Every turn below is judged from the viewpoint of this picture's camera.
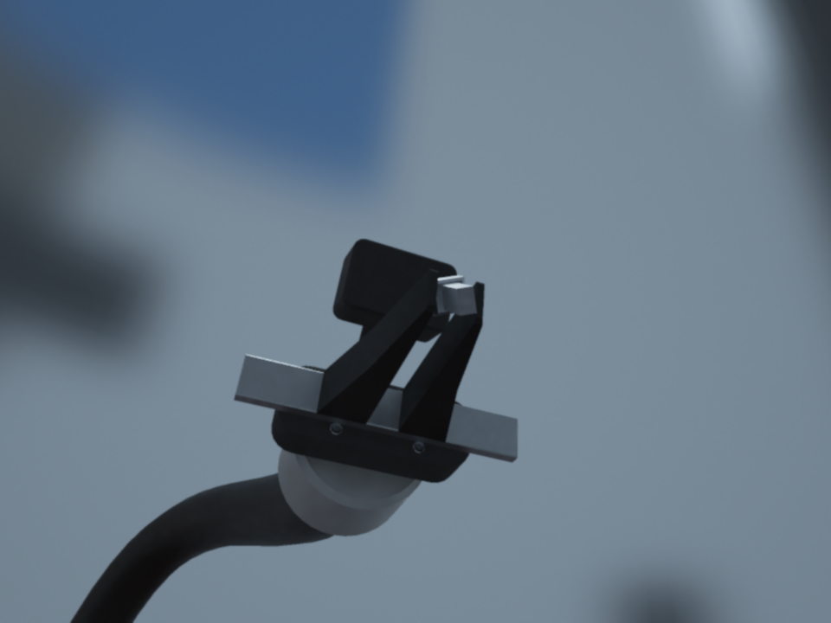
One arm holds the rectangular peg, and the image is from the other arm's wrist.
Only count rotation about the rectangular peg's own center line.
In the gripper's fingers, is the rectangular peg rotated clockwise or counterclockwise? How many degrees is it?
Counterclockwise, 23°
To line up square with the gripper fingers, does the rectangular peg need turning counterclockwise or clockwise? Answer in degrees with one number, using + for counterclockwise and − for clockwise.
-23
